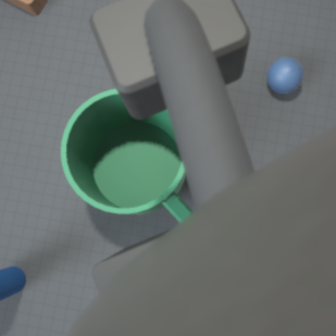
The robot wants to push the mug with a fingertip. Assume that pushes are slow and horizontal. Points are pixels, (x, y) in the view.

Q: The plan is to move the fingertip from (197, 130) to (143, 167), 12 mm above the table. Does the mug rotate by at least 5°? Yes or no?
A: No
